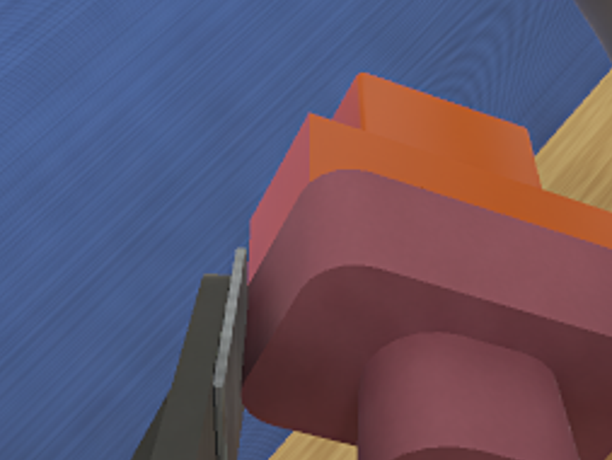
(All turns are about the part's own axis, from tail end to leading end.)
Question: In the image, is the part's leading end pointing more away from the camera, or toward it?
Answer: Away

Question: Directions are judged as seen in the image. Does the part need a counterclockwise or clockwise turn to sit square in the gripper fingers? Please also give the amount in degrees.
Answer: Counterclockwise, 24°

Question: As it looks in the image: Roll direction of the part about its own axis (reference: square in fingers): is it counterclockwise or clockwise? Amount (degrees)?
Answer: Clockwise, 24°

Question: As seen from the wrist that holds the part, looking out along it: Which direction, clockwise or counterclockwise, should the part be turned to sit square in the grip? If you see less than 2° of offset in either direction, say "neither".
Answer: Counterclockwise

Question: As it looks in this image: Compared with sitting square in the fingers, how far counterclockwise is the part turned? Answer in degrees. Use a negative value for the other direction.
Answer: -24
